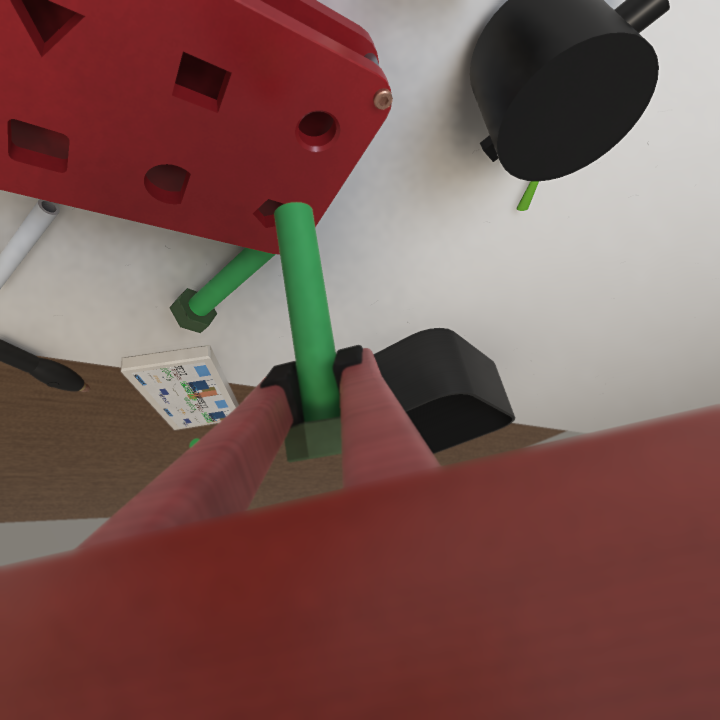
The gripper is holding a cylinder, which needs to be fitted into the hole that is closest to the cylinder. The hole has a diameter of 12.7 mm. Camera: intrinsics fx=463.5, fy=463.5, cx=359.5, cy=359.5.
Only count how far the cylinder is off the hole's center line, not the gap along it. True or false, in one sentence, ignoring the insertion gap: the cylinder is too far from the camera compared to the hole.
True, it is too far from the camera.
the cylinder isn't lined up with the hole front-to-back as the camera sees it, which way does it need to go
forward, toward the camera
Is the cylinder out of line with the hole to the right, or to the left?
left
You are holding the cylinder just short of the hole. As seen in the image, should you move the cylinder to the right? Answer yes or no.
Yes
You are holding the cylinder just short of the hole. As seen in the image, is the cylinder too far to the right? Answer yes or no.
No
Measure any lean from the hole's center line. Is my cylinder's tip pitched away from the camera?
No.
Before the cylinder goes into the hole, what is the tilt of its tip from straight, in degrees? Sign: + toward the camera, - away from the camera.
+16°
